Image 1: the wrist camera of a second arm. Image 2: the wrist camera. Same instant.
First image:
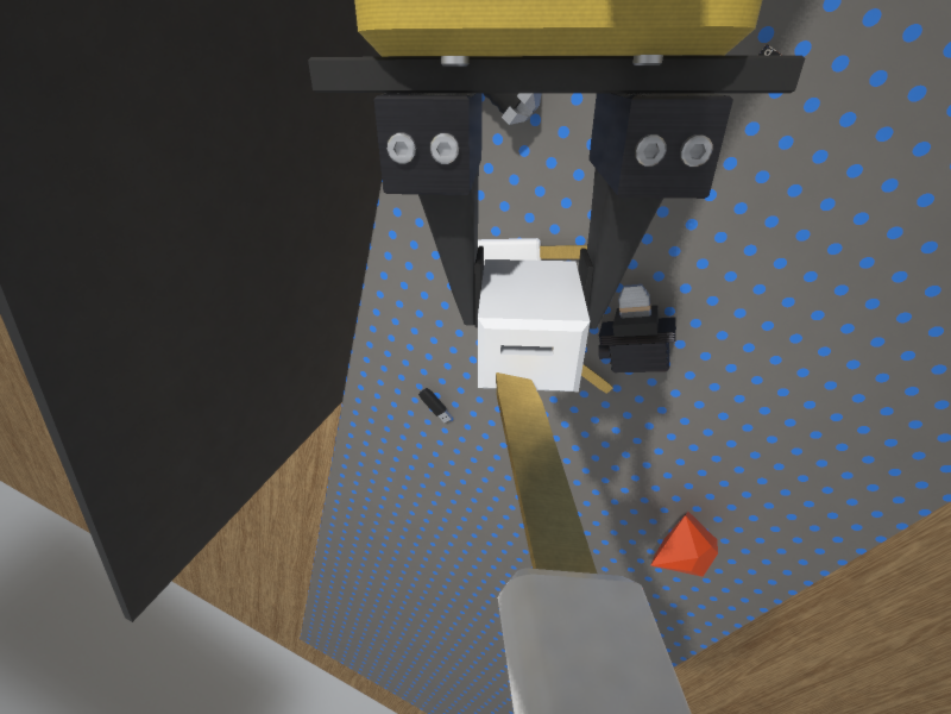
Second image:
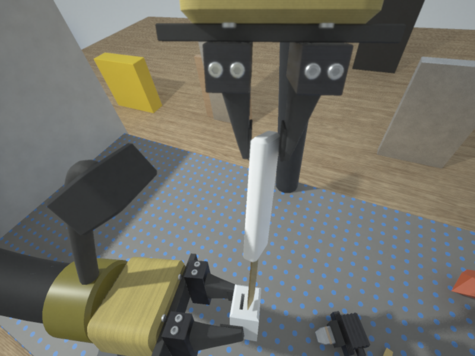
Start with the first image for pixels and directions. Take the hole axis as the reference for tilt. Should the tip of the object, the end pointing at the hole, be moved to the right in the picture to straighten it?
Yes
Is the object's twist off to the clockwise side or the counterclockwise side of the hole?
clockwise
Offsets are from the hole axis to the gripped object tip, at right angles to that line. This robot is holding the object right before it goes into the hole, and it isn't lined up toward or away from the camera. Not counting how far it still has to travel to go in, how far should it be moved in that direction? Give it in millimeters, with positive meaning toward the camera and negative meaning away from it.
+6.3 mm
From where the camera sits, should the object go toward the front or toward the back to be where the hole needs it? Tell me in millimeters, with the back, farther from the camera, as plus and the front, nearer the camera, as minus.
-6.3 mm
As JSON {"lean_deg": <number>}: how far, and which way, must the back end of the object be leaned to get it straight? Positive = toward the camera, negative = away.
{"lean_deg": 2}
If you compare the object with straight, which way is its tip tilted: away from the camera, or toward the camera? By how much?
Toward the camera, 2 degrees
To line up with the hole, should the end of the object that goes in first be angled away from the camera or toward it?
away
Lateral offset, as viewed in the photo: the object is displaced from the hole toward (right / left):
Left
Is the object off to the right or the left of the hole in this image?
The left
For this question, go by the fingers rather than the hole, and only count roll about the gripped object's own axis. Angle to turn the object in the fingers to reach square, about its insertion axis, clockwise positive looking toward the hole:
-24°
